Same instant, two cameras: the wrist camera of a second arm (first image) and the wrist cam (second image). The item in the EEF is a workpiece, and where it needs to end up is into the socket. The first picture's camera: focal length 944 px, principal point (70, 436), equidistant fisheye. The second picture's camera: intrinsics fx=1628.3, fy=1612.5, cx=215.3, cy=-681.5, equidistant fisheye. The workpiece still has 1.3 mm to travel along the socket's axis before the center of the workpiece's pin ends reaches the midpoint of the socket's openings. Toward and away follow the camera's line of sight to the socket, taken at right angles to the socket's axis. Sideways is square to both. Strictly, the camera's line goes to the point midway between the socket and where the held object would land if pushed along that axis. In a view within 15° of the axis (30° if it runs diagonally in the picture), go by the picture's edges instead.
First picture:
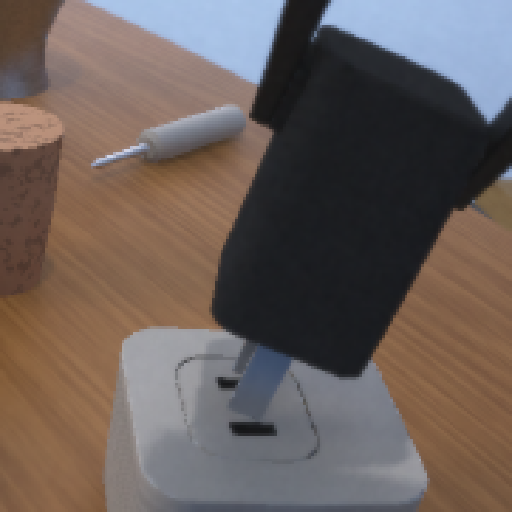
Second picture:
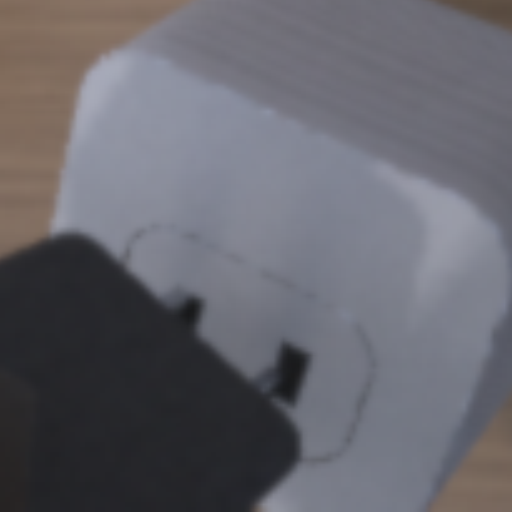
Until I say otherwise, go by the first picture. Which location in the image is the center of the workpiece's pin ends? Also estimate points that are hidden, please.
(245, 394)
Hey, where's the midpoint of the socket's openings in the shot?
(246, 405)
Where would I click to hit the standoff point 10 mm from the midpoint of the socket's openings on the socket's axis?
(257, 361)
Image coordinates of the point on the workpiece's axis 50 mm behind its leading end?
(365, 150)
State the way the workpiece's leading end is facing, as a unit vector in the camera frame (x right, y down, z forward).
[-0.29, 0.74, 0.60]
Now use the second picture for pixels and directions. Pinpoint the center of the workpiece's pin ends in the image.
(215, 347)
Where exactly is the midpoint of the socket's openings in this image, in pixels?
(235, 348)
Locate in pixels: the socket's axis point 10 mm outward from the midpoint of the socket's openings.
(184, 397)
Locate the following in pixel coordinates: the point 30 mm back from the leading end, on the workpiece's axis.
(51, 452)
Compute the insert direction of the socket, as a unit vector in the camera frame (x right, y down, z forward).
[0.51, 0.00, 0.86]
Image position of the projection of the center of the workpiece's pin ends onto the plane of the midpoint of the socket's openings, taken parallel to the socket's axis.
(221, 341)
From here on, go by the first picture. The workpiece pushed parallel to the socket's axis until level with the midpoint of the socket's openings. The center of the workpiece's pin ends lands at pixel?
(243, 400)
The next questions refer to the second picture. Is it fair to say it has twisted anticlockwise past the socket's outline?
No
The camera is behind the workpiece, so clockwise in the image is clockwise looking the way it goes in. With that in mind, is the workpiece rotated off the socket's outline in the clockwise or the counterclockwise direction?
It's rotated off in the clockwise direction.
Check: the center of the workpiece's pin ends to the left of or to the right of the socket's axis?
left
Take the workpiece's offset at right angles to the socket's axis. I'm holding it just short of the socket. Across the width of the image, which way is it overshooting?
To the left.
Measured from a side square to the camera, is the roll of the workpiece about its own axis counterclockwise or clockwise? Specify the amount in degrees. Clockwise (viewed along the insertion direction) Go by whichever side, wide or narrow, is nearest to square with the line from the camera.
counterclockwise, 12.4°
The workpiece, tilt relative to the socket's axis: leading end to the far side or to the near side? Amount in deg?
far side, 11.0°
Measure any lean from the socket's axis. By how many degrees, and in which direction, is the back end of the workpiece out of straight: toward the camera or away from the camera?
11.0°, toward the camera
